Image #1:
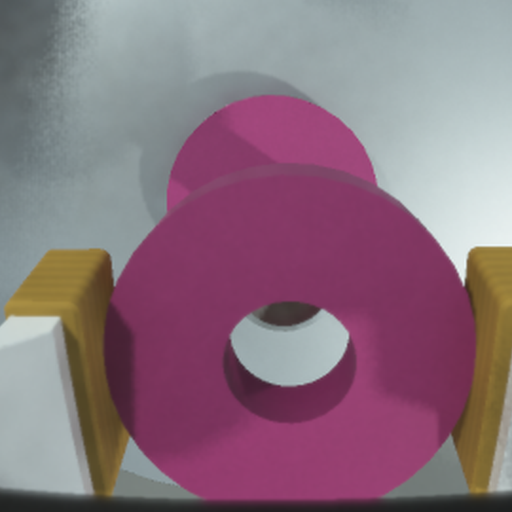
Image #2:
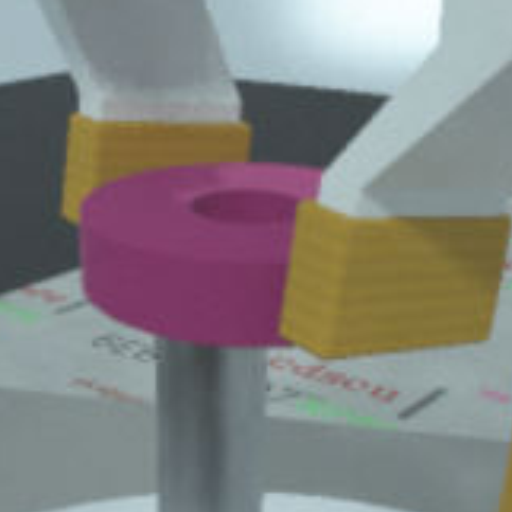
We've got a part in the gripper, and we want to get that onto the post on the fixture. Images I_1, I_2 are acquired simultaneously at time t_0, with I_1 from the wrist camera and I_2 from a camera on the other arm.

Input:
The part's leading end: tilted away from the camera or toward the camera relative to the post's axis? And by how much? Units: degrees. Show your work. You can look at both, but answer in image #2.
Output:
If it were straight, the part would be seen about 72° from end-on
It's seen about 70° from end-on
Its tail end leans 72 - 70 = 2° toward the camera, so its leading end points away from the camera
So: 2° away
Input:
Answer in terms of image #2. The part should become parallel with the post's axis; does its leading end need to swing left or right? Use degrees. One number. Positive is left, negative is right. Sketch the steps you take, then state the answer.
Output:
Leading end at [247, 282]
10 mm back along its center line: [248, 206]
If it were straight, that would be at [246, 205]
The difference has a component of 2.0 px right
At about 8.05 px/mm, that's 2.0 / 8.05 = 0.2 mm
Its tail end leans asin(0.2 / 10) = 1° that way, so its leading end points left
So: -1
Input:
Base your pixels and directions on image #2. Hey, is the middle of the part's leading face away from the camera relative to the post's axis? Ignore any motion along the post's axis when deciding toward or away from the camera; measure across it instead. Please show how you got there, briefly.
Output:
Image #2: leading end at [247, 282], post at [210, 307]
Image #1: leading end at [289, 332], post at [284, 281]
Let g be the gap along the axis, d the offset away from image #2's camera, and s the offset to the right in image #2
s ≈ 4.6 mm
In image #2 it looks 3.2 mm out along the axis: 0.94 g + 0.33 d - 0.01 s = 3.2
In image #1 it looks -0.4 mm across the axis (right is positive): 0.73 d - 0.68 s = -0.4
Solving: g = 2.1 mm, d = 3.7 mm
So: yes
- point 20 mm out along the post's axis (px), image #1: [294, 341]
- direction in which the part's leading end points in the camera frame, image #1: [-0.01, -0.24, 0.97]
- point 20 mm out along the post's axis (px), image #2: [207, 149]
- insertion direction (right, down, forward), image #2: [0.08, 0.93, 0.37]
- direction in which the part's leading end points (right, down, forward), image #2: [0.06, 0.91, 0.41]
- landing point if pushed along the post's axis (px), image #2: [247, 298]
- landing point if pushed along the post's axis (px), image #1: [288, 326]
